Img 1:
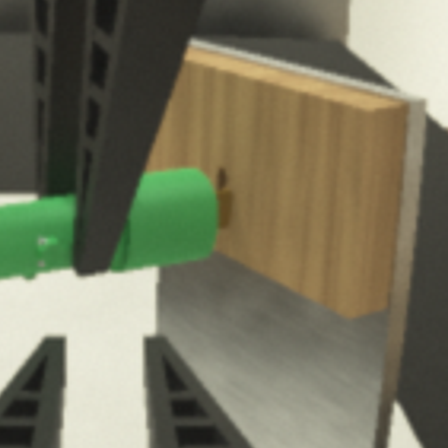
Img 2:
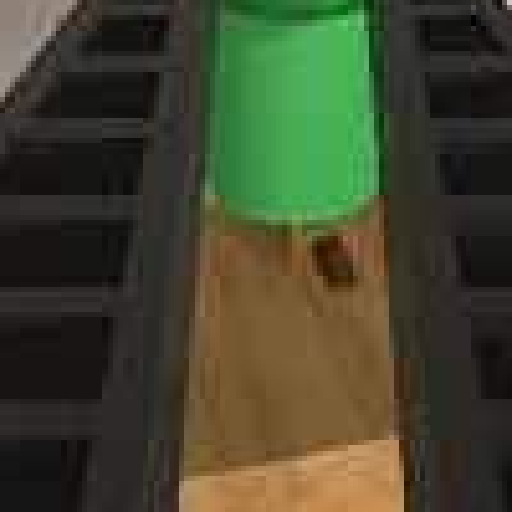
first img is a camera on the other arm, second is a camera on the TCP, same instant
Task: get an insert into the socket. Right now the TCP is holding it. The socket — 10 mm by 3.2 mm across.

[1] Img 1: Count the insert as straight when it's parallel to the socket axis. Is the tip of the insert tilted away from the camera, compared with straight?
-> No
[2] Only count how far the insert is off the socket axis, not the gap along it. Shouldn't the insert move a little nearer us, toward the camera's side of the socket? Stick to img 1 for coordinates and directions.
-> No
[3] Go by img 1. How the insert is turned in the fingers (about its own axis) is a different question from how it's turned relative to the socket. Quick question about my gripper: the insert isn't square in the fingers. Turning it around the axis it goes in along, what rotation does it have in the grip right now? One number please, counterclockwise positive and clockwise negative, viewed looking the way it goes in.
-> 10.2°
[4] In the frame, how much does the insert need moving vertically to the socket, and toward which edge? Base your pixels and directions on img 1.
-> 4 mm, toward the top edge
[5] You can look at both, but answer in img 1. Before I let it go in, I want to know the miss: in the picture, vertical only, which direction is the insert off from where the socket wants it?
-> Down
